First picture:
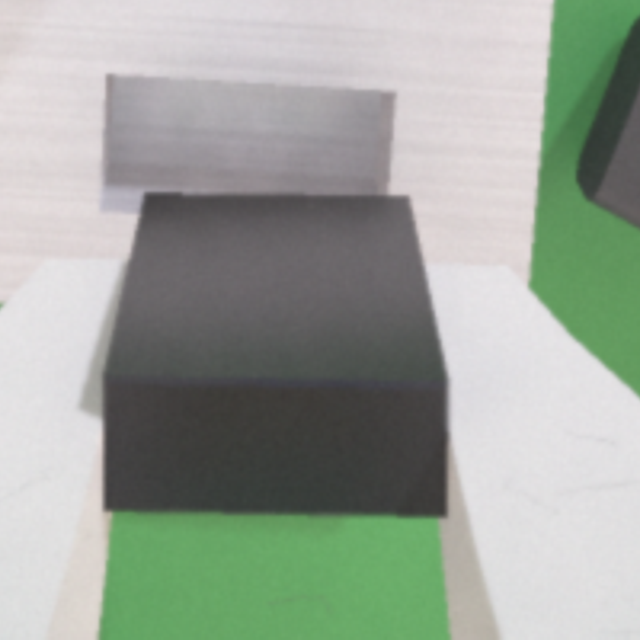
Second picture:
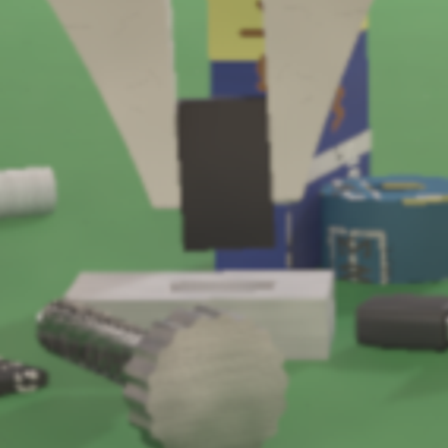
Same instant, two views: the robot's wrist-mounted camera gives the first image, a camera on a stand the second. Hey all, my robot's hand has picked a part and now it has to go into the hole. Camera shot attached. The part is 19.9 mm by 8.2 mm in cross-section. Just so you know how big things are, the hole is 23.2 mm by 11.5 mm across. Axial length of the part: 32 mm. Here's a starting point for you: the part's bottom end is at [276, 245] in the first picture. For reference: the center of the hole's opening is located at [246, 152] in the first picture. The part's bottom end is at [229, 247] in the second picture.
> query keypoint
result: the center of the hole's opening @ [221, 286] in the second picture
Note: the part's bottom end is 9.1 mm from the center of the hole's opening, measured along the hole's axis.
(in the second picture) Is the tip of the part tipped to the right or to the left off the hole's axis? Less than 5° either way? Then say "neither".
neither

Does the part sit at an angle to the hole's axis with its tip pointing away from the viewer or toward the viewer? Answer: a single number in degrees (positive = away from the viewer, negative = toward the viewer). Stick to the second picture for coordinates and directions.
-2

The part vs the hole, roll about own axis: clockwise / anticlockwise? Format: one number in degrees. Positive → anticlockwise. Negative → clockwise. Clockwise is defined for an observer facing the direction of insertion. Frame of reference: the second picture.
3

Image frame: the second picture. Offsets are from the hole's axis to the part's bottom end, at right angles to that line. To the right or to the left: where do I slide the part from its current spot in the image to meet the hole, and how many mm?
To the left, 2.1 mm

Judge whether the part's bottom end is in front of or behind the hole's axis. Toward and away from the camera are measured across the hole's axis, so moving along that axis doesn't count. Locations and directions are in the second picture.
In front

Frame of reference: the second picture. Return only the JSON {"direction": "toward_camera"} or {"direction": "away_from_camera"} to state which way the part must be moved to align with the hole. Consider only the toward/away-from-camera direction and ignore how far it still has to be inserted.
{"direction": "away_from_camera"}

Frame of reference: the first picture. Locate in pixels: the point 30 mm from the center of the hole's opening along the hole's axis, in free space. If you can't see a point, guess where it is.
[249, 311]

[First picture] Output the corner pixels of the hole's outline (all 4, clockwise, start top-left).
[106, 73], [396, 91], [386, 229], [98, 212]

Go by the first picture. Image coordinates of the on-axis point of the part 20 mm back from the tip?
[275, 358]

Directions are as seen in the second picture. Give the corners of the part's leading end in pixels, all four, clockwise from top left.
[184, 247], [276, 242], [276, 248], [182, 253]

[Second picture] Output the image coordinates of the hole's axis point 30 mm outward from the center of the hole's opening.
[217, 148]

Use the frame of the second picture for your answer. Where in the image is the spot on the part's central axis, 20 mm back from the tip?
[224, 155]

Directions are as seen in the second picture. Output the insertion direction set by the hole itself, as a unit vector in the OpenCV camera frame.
[0.03, 1.00, 0.09]

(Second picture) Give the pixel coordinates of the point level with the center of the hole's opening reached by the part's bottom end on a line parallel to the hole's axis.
[230, 289]

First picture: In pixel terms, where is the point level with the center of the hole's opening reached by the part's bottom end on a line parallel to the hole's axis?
[273, 201]
